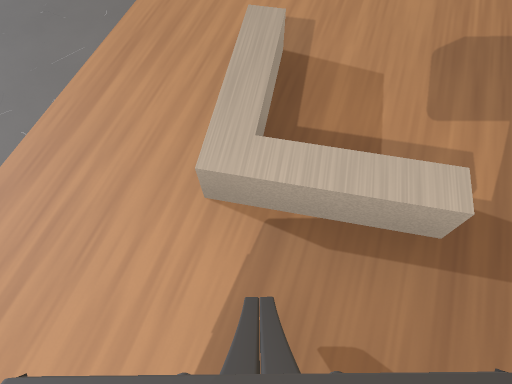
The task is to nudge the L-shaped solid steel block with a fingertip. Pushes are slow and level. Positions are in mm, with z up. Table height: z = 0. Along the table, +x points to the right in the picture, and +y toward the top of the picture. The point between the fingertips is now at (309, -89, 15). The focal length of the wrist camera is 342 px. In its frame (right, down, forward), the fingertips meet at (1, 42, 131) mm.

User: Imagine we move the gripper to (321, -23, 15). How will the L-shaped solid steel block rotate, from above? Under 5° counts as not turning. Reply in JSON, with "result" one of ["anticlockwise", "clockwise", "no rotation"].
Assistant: {"result": "no rotation"}

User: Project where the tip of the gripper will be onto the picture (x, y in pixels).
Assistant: (284, 155)

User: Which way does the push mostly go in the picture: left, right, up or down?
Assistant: up
